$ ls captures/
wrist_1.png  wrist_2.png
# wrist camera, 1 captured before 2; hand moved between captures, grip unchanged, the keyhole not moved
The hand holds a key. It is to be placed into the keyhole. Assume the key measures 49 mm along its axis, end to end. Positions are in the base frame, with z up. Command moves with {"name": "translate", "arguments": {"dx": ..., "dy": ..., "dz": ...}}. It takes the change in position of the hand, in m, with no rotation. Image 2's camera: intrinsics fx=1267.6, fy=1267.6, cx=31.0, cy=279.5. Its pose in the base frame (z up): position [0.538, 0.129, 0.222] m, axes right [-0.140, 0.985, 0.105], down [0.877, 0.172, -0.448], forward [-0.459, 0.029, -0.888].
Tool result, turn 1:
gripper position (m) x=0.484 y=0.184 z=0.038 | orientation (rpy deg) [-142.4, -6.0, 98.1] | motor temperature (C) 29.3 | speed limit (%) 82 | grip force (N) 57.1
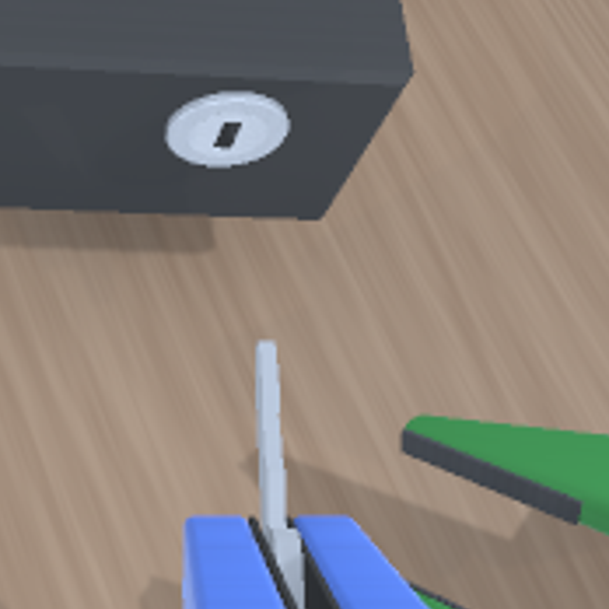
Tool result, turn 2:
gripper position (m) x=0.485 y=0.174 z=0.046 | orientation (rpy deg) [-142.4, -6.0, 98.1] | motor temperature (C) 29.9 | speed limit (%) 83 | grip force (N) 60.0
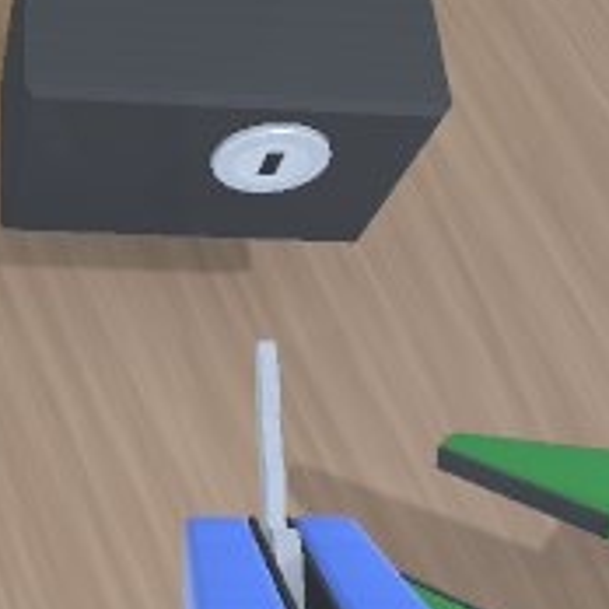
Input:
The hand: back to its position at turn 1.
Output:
{"name": "translate", "arguments": {"dx": -0.001, "dy": 0.010, "dz": -0.008}}
